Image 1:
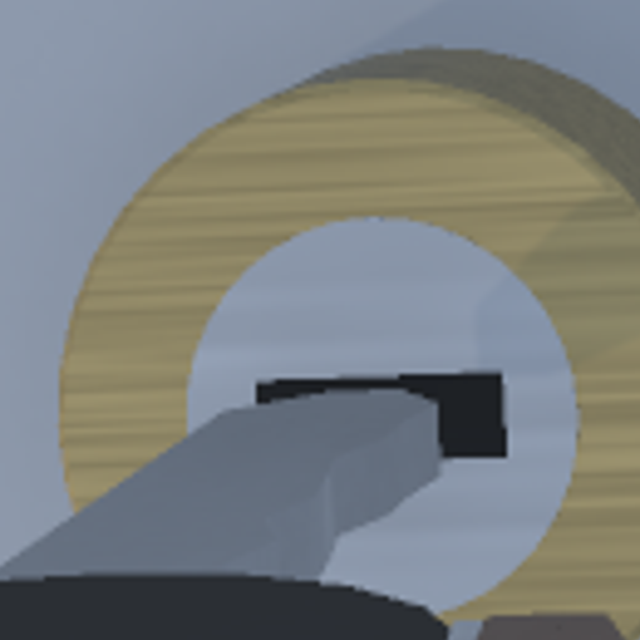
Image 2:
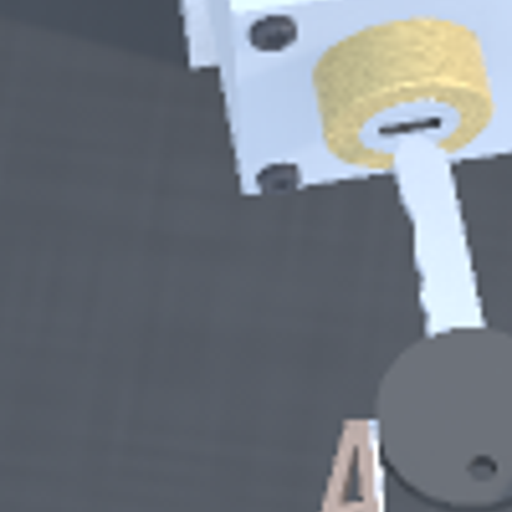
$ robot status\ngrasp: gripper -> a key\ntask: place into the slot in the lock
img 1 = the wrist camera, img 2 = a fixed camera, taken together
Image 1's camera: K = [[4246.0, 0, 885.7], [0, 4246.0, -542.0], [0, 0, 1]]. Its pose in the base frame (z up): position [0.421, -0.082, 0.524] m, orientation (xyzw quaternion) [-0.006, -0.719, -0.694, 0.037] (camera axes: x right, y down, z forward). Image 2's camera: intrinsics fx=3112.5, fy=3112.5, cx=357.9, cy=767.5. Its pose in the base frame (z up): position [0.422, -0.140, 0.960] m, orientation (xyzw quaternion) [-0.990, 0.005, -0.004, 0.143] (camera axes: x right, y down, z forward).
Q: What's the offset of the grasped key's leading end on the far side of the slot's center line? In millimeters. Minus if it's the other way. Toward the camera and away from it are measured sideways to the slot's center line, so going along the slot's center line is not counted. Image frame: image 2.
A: 0
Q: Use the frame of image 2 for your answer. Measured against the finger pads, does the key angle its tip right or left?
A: Left
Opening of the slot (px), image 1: (381, 418)
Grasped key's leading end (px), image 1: (366, 426)
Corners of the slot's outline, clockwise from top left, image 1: (255, 380), (502, 371), (507, 456), (260, 465)
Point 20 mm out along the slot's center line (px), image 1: (230, 541)
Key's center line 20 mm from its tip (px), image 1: (210, 551)
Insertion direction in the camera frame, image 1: [0.13, 0.03, 0.99]
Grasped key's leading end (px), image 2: (412, 141)
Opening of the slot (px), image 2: (409, 126)
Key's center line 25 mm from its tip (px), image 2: (444, 297)
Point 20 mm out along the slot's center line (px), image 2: (435, 250)
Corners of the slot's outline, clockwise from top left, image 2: (377, 126), (441, 116), (441, 127), (377, 137)
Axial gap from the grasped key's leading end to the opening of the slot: 2 mm
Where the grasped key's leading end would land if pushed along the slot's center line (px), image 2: (409, 127)
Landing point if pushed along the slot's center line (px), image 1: (381, 414)
